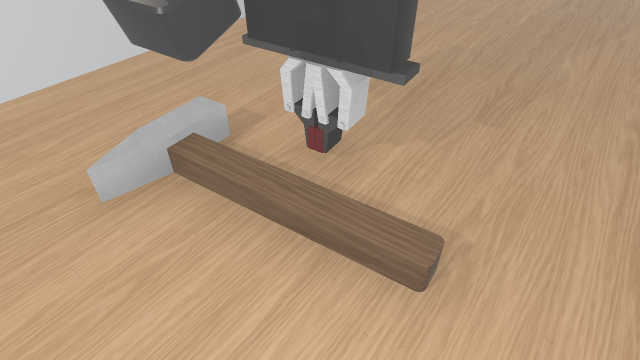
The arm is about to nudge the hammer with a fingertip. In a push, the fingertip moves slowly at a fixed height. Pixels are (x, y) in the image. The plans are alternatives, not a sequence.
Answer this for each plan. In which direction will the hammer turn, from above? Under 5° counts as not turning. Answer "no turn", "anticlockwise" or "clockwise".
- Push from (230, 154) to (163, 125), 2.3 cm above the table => no turn
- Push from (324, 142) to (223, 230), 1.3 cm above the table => clockwise
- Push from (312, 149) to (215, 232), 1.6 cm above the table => clockwise
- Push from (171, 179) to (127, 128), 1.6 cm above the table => clockwise
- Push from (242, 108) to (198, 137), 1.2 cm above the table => no turn
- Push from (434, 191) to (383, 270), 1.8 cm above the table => clockwise
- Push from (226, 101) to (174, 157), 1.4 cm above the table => no turn
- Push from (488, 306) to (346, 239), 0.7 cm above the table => no turn
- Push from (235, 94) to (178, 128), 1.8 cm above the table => anticlockwise
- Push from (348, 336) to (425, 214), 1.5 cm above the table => anticlockwise
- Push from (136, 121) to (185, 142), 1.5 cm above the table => no turn
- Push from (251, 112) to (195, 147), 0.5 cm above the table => no turn
